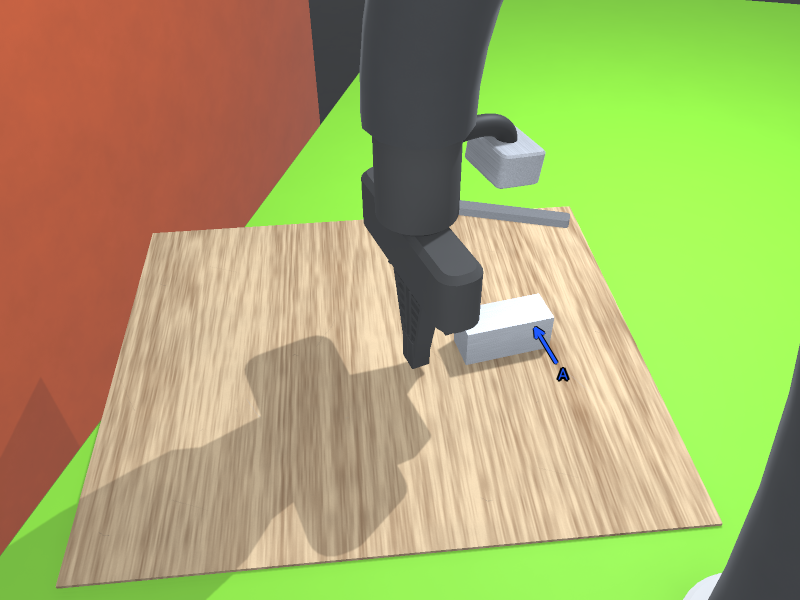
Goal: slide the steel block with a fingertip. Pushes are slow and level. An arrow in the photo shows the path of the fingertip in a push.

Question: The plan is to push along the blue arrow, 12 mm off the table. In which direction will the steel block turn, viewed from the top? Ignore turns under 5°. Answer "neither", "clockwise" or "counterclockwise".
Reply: counterclockwise
